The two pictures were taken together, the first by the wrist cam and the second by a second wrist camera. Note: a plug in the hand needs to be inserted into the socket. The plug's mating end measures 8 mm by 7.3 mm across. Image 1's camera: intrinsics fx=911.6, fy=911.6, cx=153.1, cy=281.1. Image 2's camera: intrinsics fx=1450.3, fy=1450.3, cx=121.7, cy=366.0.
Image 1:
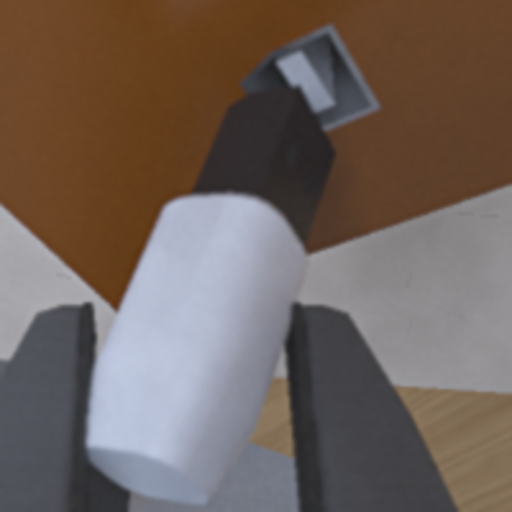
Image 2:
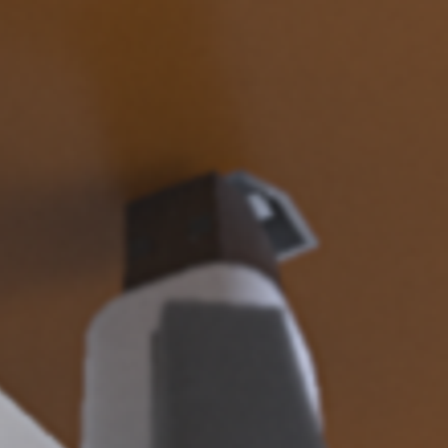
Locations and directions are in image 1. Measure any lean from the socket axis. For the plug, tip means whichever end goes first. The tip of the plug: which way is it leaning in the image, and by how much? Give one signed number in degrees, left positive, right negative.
-17°
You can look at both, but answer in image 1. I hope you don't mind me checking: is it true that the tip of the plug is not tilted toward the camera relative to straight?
No
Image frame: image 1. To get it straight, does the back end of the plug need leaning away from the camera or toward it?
Toward the camera
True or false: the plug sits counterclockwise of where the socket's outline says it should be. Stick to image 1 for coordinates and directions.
False.
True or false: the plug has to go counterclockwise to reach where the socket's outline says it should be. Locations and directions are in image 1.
True.
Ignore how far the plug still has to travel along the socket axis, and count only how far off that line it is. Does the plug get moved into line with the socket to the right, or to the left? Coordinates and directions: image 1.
right
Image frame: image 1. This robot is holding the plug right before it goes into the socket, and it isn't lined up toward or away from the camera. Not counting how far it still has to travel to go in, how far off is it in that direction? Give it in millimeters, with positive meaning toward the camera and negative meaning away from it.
-2 mm
